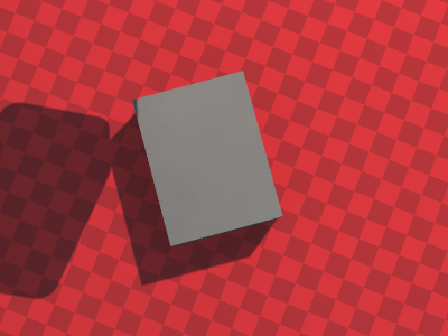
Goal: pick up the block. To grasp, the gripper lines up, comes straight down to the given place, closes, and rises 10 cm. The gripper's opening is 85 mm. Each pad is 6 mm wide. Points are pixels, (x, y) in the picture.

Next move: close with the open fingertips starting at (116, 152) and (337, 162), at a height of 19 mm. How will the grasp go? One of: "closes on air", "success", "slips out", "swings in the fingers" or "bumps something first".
success
